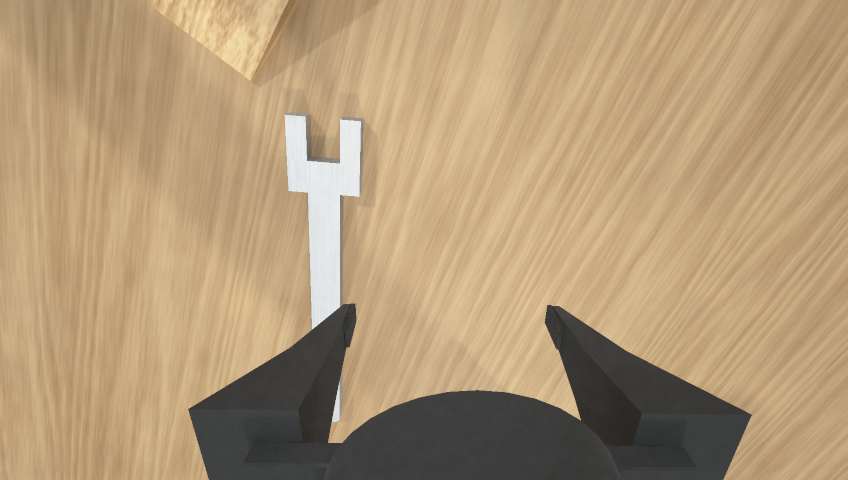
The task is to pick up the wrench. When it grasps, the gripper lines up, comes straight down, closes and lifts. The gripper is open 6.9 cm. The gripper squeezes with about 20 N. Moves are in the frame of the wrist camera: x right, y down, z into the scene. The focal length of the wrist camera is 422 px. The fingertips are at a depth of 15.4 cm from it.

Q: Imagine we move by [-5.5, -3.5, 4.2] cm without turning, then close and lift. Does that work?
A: Yes.
